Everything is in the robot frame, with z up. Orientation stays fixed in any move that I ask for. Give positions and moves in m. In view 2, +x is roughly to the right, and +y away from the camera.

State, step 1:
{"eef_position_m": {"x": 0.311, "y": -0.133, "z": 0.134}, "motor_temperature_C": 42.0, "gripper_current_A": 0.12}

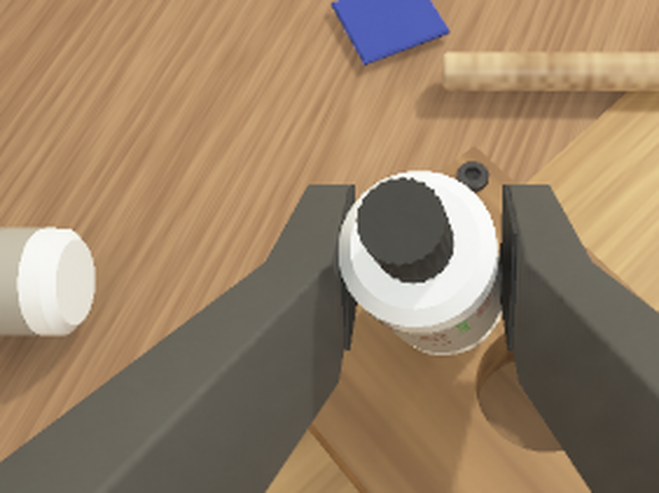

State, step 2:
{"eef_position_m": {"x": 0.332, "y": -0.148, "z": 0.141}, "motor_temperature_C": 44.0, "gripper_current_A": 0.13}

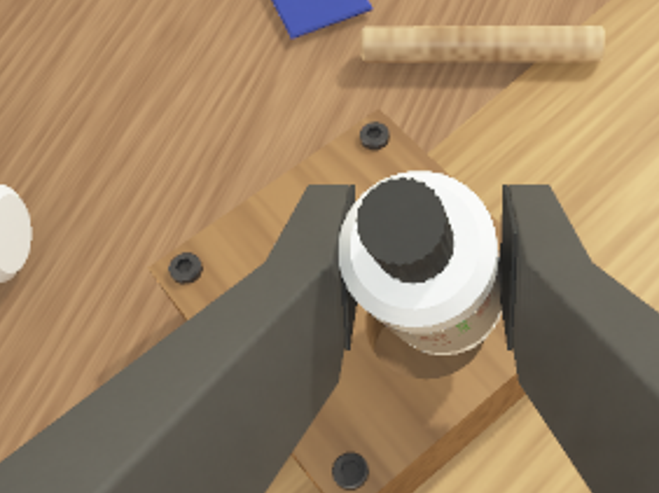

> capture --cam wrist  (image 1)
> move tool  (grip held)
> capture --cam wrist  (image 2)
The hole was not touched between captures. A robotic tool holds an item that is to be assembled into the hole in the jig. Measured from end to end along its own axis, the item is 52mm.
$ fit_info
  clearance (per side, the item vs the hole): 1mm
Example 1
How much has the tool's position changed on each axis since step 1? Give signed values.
{"x": 0.021, "y": -0.015, "z": 0.007}
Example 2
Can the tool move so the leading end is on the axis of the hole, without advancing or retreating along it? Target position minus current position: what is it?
{"x": -0.004, "y": 0.000, "z": 0.000}
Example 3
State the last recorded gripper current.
0.13 A
